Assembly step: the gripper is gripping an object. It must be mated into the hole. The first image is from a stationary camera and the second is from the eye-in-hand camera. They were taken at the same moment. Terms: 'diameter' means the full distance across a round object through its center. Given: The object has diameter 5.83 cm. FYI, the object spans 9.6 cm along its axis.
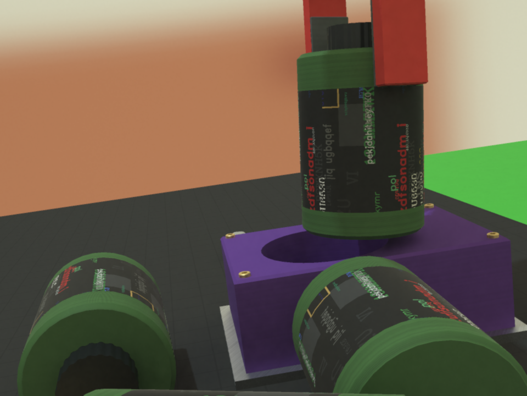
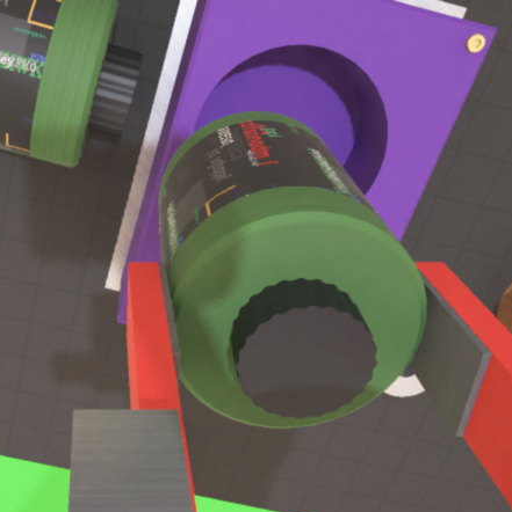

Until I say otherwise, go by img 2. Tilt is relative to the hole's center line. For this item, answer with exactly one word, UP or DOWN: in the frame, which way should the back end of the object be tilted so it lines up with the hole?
UP

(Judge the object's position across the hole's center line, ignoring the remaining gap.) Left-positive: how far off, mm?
13.0 mm

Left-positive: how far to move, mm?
-13.0 mm

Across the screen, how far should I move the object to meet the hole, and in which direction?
13.0 mm to the right

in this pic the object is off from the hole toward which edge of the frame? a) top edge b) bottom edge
b
